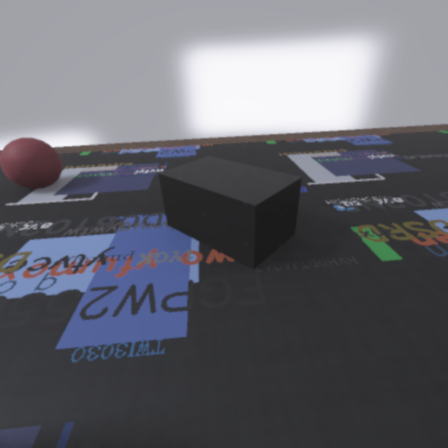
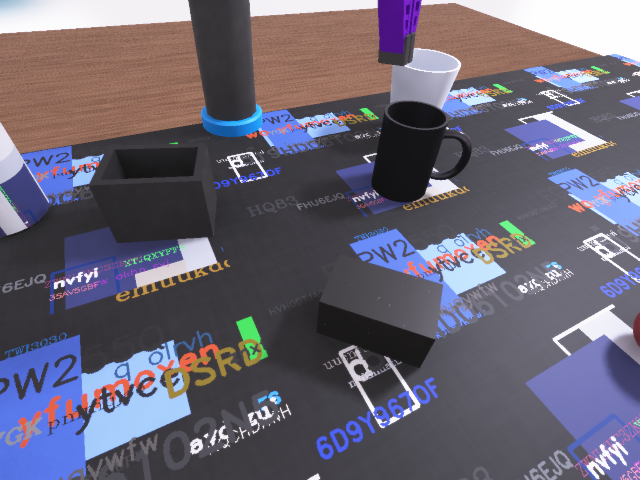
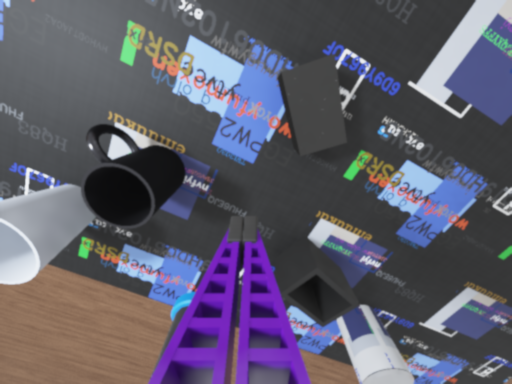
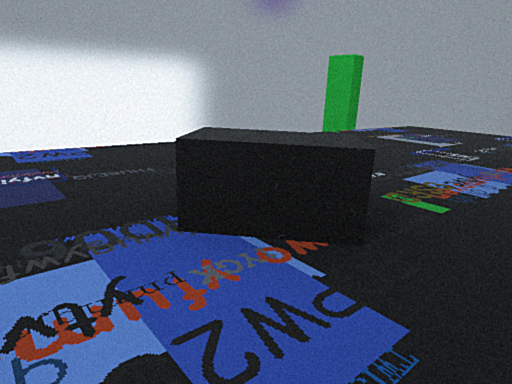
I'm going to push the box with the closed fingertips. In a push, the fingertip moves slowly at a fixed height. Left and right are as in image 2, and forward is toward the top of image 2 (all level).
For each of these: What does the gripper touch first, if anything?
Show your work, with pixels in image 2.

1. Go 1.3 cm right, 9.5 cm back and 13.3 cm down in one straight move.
Path of the gripper's tip: [395, 62] to [395, 293]
Height above the table: 18.5 cm to 5.2 cm
Nothing is in the way.
Answer: Nothing
